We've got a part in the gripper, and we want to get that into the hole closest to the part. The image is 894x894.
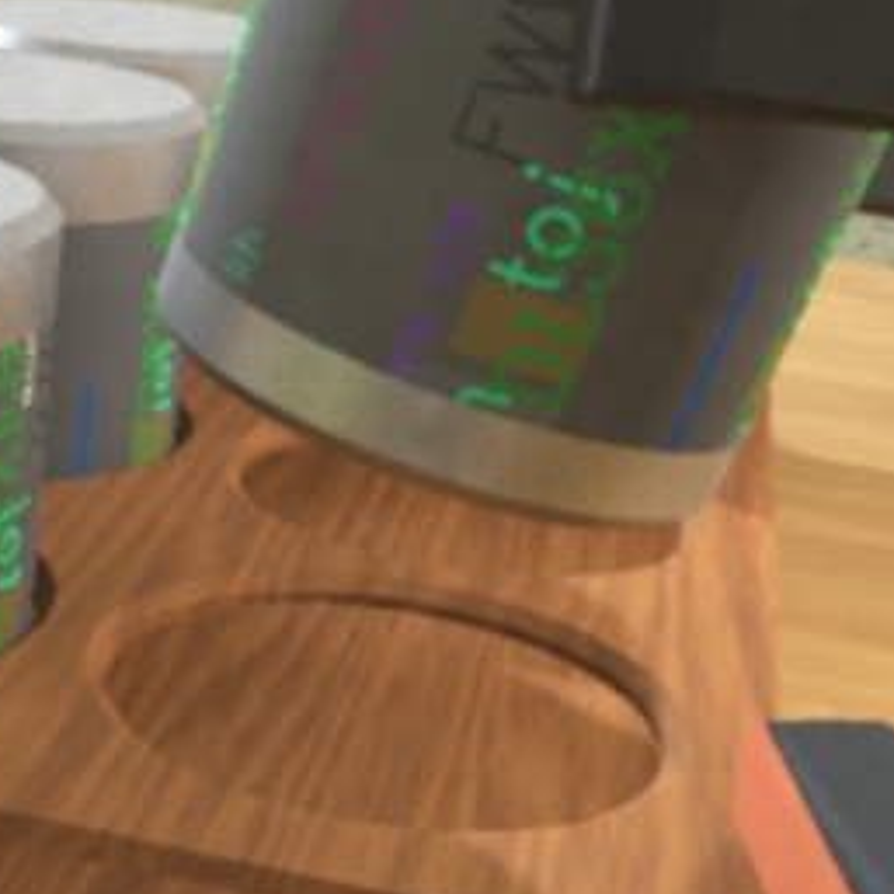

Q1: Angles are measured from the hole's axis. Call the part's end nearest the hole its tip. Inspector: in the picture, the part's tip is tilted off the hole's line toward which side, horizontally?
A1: Left
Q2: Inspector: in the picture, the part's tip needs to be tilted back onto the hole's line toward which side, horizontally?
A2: Right
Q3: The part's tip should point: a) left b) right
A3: b
